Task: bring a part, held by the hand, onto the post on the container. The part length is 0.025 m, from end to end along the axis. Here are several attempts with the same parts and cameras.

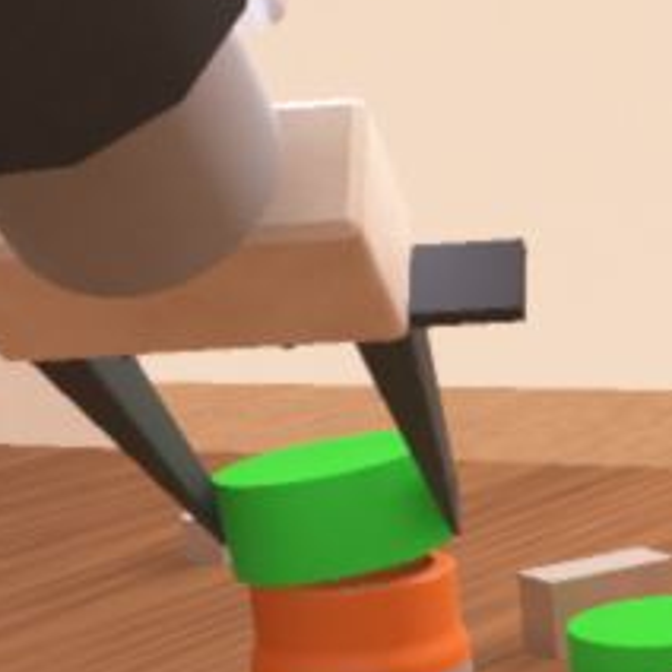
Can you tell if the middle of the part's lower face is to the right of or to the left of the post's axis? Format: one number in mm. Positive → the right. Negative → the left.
-1.3
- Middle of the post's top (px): x=351, y=567
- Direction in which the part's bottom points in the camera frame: [0.17, 0.94, 0.28]

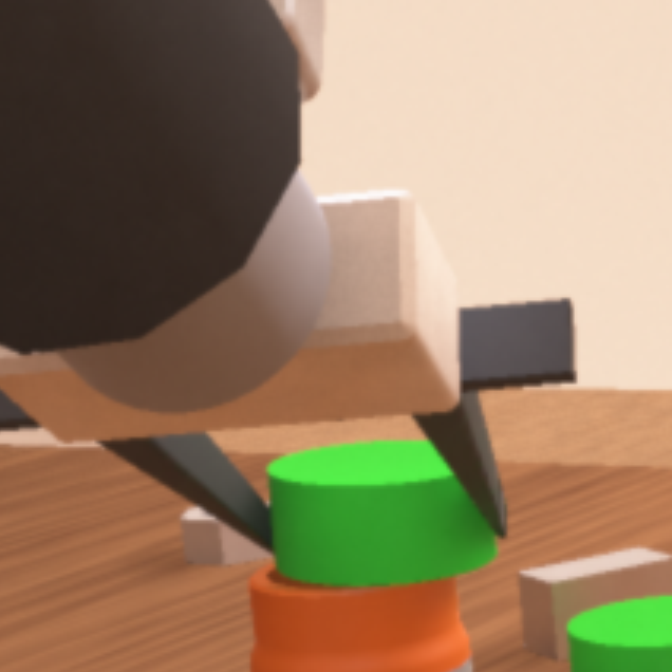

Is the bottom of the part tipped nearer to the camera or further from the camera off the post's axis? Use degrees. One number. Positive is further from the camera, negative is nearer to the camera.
1

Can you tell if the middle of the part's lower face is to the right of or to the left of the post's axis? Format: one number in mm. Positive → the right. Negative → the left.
8.9
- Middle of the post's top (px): x=351, y=567
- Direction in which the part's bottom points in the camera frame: [0.04, 0.95, 0.30]

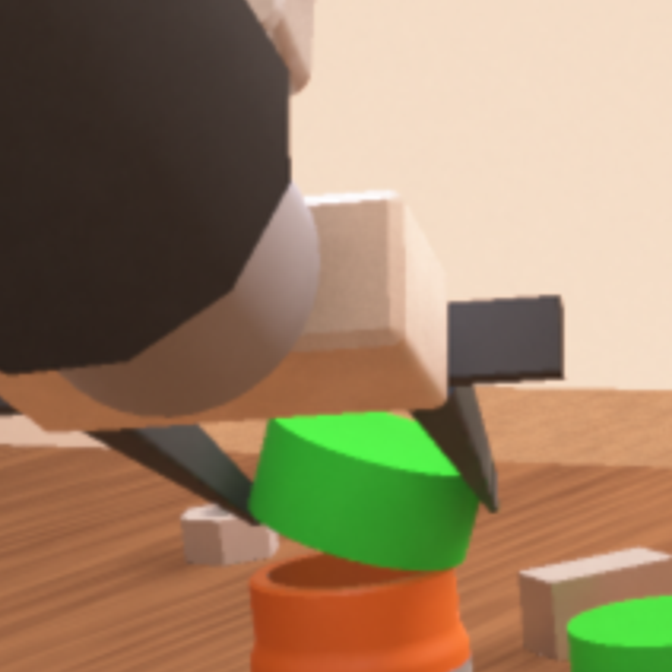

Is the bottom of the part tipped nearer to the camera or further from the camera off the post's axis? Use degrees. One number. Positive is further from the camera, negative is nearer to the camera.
5

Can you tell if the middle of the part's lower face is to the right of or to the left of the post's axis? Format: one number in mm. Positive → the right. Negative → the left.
2.5
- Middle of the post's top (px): x=351, y=567
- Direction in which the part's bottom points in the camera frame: [-0.26, 0.91, 0.31]
